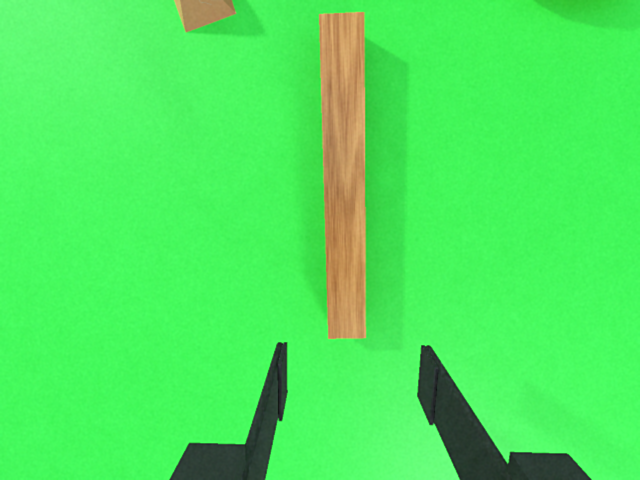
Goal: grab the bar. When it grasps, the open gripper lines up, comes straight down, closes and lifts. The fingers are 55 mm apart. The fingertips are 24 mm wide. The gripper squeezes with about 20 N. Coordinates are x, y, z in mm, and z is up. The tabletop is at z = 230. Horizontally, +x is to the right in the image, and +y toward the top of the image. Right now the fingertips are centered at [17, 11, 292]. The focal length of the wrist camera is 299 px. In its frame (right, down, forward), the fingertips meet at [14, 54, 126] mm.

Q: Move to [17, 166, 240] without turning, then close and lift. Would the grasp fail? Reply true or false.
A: false

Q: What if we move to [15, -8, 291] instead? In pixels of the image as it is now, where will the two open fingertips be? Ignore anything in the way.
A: [284, 407] and [411, 410]

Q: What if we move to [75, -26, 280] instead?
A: [413, 424] and [529, 427]

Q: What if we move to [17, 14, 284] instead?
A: [289, 351] and [413, 354]

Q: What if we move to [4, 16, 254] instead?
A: [271, 318] and [373, 320]

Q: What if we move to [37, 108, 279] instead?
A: [335, 132] and [472, 133]

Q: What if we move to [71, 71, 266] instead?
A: [406, 219] and [525, 221]

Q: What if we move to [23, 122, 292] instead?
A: [297, 84] and [452, 85]
